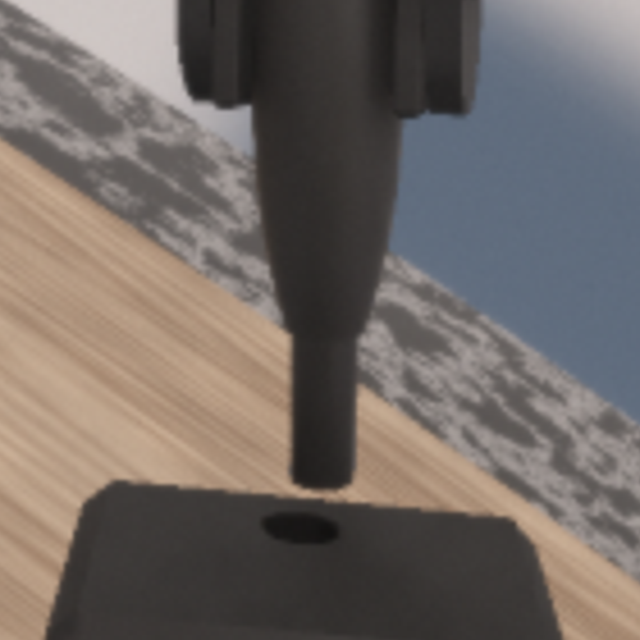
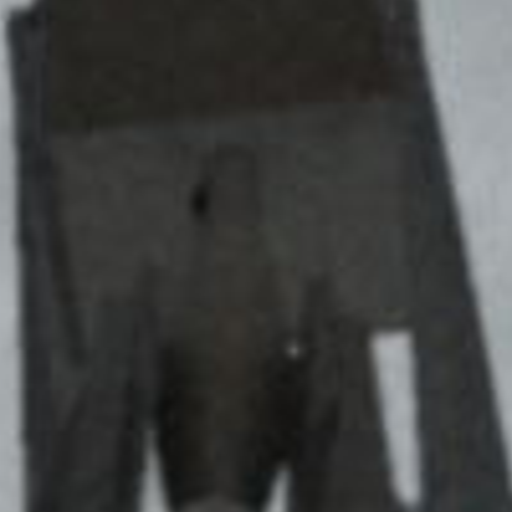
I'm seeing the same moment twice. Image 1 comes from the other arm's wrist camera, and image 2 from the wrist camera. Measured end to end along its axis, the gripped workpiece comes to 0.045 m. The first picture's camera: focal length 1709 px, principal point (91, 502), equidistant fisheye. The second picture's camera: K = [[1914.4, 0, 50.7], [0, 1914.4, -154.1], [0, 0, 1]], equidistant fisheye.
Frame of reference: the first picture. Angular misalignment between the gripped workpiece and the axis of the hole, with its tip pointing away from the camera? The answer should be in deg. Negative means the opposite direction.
1
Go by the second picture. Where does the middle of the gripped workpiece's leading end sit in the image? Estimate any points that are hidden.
(233, 178)
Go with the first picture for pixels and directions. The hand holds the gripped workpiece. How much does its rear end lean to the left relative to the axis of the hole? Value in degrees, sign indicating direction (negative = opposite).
5
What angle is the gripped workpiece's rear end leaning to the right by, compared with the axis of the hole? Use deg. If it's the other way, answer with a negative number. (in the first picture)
-5
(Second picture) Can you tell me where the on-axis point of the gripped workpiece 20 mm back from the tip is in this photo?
(227, 314)
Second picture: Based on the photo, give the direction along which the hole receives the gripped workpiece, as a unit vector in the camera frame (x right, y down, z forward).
[0.03, -0.36, 0.93]
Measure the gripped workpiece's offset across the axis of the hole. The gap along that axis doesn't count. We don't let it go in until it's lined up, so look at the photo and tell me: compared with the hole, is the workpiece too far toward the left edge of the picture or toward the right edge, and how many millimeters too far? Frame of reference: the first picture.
Toward the right edge, 1.1 mm
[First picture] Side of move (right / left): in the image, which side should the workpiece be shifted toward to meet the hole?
Left
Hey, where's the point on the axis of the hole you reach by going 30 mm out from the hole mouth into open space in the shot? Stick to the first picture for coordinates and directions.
(344, 108)
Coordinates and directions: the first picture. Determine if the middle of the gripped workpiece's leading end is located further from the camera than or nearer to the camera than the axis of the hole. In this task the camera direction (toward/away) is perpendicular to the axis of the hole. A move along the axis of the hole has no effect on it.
Further
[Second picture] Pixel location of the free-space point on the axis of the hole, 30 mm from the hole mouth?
(241, 410)
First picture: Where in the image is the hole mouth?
(300, 527)
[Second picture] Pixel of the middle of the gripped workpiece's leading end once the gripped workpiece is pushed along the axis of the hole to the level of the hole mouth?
(232, 164)
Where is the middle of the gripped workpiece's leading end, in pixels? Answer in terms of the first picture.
(322, 479)
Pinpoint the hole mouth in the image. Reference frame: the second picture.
(221, 202)
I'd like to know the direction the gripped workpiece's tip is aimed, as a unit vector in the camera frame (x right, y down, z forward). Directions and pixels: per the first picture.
[0.03, 0.92, 0.40]
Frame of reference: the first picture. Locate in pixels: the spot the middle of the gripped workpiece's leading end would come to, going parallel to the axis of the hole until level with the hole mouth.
(318, 508)
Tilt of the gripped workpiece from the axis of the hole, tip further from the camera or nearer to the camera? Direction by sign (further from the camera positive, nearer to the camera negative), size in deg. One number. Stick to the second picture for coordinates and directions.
-1
